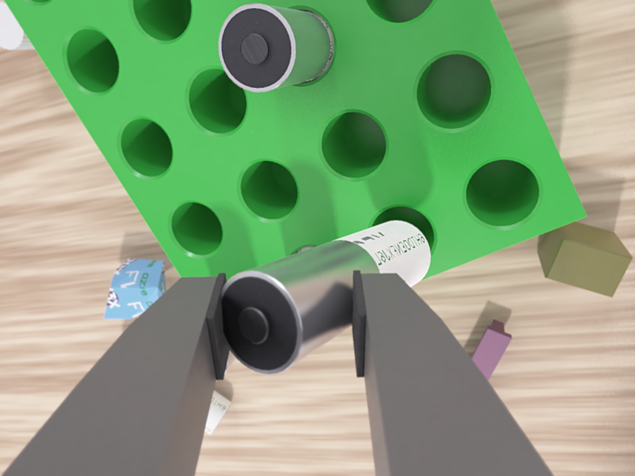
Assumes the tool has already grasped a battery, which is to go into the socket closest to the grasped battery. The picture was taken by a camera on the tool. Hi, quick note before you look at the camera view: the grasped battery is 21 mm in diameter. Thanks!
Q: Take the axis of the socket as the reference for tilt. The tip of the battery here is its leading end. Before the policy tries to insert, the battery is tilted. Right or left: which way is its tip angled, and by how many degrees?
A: Right, 17.8 degrees

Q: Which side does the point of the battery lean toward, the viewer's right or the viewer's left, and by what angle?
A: The viewer's right, 17.8°

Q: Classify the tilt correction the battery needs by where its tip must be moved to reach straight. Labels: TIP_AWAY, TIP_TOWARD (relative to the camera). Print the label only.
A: TIP_TOWARD

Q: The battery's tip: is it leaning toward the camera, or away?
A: away

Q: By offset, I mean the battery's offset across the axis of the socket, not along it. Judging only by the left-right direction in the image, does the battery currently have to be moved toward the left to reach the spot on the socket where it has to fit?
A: Yes

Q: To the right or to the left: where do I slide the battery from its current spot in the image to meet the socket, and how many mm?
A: To the left, 0.8 mm

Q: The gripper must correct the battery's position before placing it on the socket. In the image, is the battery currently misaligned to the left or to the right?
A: To the right

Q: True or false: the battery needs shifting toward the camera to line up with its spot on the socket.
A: False
